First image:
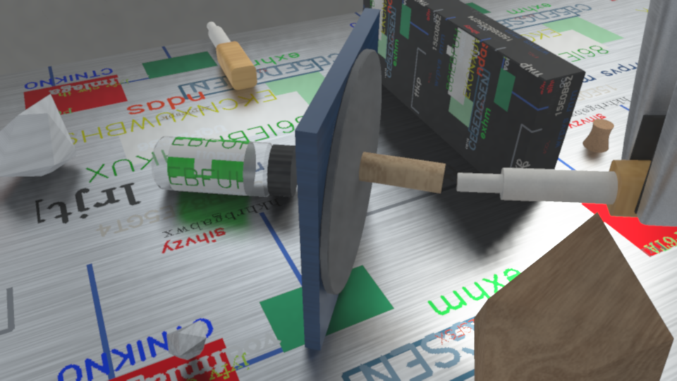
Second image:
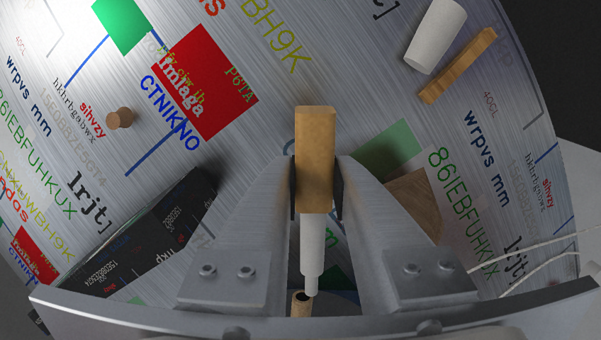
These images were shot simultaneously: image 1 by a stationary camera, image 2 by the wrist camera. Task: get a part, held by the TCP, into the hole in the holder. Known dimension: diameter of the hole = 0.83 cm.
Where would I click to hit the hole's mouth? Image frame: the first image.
[443, 178]
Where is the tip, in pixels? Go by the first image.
[457, 182]
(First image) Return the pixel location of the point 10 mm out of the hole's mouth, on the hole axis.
[468, 182]
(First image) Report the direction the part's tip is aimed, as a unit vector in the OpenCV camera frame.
[-0.98, -0.04, 0.18]
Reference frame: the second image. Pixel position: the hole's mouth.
[302, 296]
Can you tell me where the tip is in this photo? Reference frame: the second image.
[311, 292]
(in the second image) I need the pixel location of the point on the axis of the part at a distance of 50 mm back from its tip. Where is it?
[313, 216]
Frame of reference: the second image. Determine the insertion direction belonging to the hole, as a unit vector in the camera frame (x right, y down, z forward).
[-0.08, 0.95, 0.30]
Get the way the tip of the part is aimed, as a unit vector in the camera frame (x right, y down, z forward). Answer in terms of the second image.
[0.00, 0.93, 0.38]
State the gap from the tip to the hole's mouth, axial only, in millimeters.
5.7 mm
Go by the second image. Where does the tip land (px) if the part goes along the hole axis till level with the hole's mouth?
[310, 299]
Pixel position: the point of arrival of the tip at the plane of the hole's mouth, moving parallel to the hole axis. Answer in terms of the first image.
[442, 179]
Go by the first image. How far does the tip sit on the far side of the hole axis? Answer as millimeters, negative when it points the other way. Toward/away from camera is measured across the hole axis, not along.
-4.9
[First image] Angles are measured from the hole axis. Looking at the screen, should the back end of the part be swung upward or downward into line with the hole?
downward
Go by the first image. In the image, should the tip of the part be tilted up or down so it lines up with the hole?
up
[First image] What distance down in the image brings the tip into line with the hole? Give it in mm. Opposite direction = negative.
-0.5
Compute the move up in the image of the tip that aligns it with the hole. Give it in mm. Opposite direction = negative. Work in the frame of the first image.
+0.5
